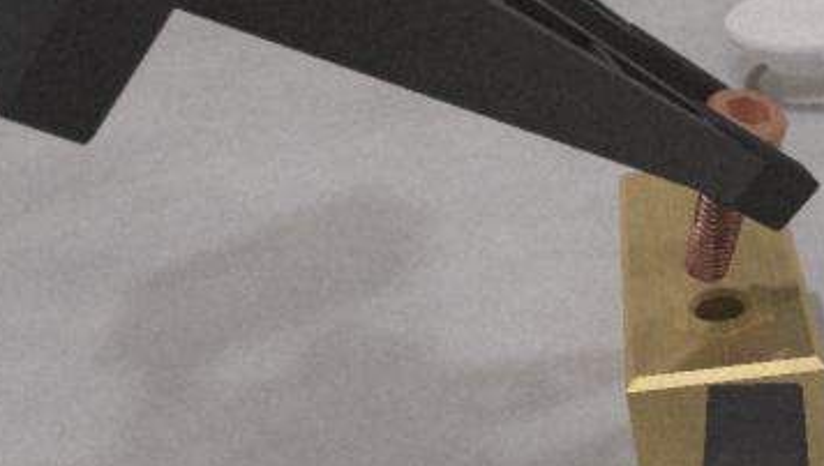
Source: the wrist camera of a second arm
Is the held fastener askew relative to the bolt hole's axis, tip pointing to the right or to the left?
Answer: left
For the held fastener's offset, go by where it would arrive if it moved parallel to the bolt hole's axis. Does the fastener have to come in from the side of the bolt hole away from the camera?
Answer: Yes
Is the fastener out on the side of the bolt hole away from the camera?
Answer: Yes
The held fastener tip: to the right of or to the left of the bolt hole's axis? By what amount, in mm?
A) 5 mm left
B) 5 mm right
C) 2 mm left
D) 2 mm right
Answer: C
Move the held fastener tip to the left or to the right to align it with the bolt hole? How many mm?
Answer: 2 mm right
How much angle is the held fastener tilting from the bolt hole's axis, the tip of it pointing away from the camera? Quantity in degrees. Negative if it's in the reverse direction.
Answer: 13
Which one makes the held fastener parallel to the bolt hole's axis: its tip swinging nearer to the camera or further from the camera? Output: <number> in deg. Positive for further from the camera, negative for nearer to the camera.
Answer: -13
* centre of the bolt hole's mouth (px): (719, 304)
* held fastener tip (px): (704, 268)
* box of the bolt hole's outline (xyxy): [694, 291, 744, 318]
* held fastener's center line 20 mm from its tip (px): (731, 171)
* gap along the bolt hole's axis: 5 mm
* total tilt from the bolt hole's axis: 21°
